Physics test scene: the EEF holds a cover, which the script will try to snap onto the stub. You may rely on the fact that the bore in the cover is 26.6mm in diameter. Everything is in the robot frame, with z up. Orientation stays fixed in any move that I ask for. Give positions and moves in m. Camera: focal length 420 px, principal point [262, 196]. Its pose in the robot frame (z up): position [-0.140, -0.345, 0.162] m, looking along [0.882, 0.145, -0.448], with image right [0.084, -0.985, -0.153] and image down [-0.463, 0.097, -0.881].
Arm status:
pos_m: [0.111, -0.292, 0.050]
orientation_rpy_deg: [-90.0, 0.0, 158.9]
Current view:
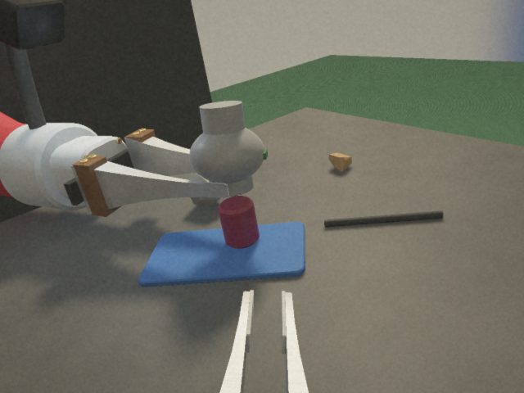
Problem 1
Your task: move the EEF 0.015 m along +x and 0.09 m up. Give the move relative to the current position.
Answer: [0.015, 0.000, 0.090]
